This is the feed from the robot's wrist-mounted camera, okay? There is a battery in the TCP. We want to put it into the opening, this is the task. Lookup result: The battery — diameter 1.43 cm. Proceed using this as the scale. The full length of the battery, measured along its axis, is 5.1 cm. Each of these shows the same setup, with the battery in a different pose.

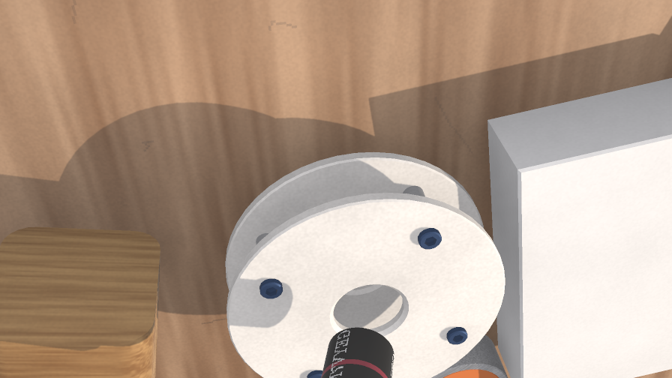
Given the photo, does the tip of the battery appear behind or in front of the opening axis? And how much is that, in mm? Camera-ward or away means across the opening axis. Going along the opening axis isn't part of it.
2.2 mm in front

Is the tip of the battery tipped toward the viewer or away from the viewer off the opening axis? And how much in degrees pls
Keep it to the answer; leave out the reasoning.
9 deg away
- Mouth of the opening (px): (369, 313)
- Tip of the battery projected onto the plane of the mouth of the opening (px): (352, 310)
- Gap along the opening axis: 12.0 mm

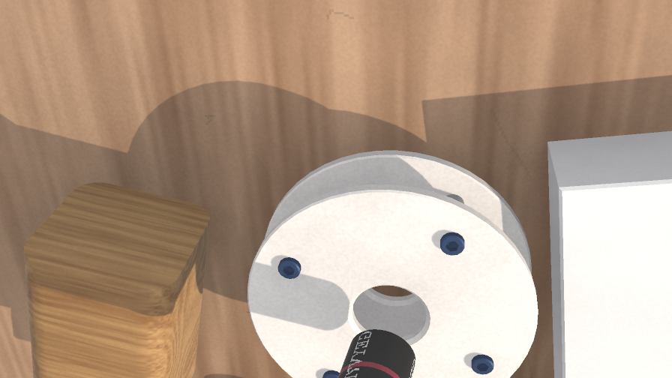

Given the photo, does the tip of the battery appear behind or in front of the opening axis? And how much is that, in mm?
1.8 mm behind

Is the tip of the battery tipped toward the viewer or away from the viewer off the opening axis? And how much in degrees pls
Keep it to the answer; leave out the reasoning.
2 deg toward
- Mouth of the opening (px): (388, 317)
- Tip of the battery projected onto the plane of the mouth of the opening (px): (386, 323)
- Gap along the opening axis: 9.6 mm

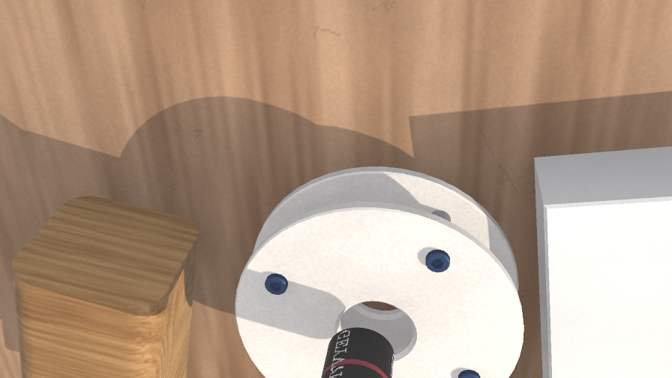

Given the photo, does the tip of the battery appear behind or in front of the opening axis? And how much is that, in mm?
0.7 mm in front

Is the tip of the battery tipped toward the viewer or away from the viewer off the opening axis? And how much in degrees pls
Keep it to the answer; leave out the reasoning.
0 deg
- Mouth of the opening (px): (375, 332)
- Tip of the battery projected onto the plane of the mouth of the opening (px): (364, 328)
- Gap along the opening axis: 7.3 mm

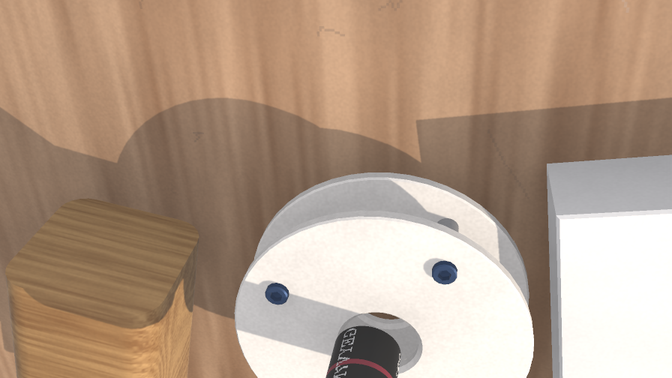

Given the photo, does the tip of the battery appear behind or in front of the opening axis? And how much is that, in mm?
0.2 mm in front

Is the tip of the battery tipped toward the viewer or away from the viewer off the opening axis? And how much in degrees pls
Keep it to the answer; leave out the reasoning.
1 deg toward
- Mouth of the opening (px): (379, 344)
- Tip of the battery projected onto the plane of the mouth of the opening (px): (369, 342)
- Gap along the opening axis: 2.2 mm

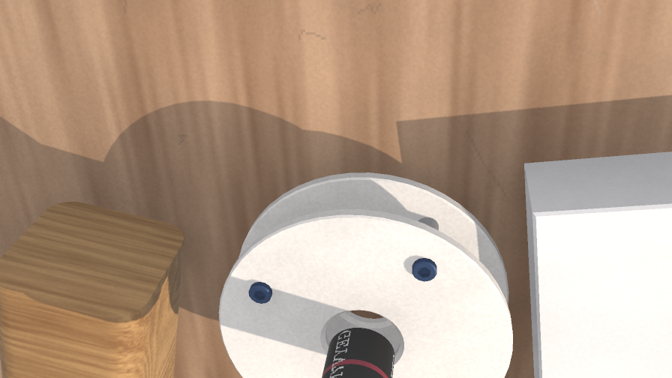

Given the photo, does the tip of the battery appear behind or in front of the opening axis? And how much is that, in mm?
0.5 mm in front

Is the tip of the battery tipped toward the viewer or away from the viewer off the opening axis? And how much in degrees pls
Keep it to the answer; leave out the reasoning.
0 deg
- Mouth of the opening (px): (362, 342)
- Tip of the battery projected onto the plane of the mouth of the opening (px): (363, 341)
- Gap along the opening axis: 3.4 mm

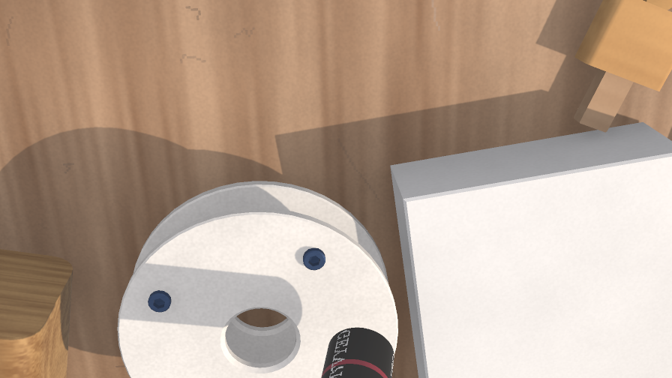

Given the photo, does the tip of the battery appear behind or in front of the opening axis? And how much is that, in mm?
4.2 mm in front

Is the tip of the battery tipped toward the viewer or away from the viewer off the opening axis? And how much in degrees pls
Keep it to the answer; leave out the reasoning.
7 deg toward
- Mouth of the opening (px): (260, 341)
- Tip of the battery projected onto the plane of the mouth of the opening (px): (355, 319)
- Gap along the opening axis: 12.2 mm

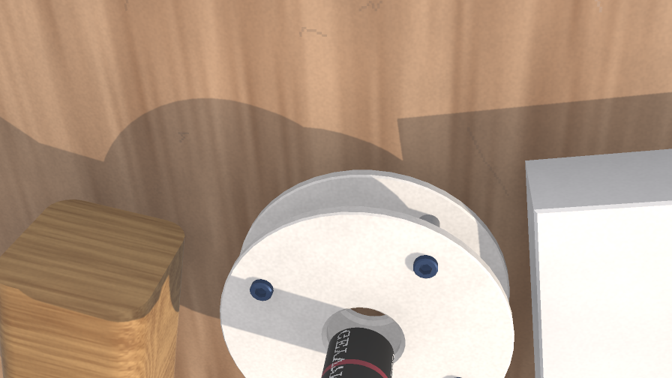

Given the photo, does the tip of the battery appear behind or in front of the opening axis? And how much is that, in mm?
0.0 mm

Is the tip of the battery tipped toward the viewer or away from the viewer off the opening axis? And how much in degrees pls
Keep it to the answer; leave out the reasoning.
0 deg
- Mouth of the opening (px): (363, 339)
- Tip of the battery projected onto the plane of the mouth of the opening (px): (363, 339)
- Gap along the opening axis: 3.7 mm

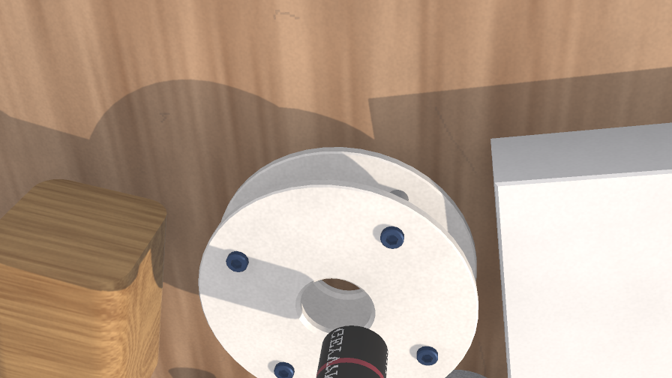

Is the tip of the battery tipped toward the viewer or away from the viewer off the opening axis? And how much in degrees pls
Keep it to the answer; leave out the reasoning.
0 deg
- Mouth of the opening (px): (335, 309)
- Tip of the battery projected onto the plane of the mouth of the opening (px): (361, 314)
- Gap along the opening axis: 11.3 mm
